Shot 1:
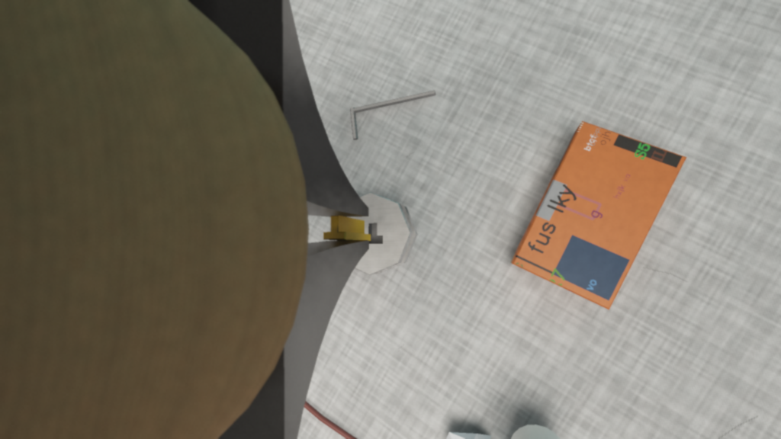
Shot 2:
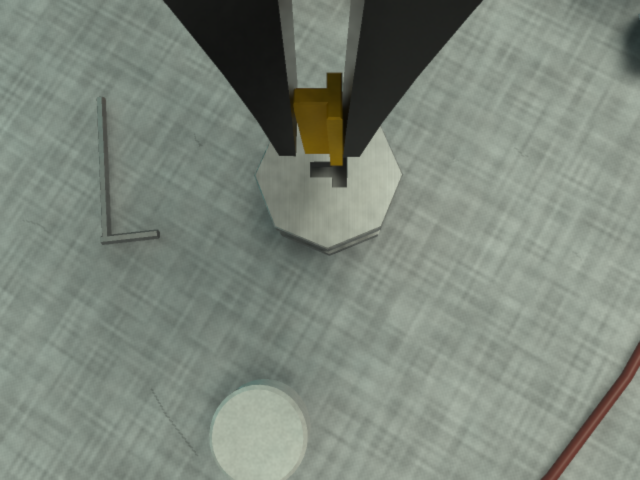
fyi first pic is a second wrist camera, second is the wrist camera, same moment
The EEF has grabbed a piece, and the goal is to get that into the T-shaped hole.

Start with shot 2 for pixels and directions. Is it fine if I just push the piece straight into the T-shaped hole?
Yes. It's lined up and straight, so slide it straight in.
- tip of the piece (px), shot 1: (361, 230)
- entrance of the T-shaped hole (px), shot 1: (372, 233)
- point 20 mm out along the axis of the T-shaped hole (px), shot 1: (359, 231)
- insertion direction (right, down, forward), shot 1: [0.27, 0.08, 0.96]
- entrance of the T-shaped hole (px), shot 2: (328, 169)
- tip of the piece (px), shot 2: (323, 147)
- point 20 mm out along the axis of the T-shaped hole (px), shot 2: (325, 147)
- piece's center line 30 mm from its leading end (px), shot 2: (317, 98)
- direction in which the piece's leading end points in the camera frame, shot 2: [0.05, 0.13, 0.99]
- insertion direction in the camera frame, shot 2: [0.06, 0.14, 0.99]
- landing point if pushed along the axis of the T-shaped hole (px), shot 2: (326, 168)
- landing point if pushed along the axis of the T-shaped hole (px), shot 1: (373, 232)
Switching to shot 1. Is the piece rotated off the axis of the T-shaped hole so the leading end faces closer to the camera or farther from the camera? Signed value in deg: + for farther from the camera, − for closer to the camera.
0
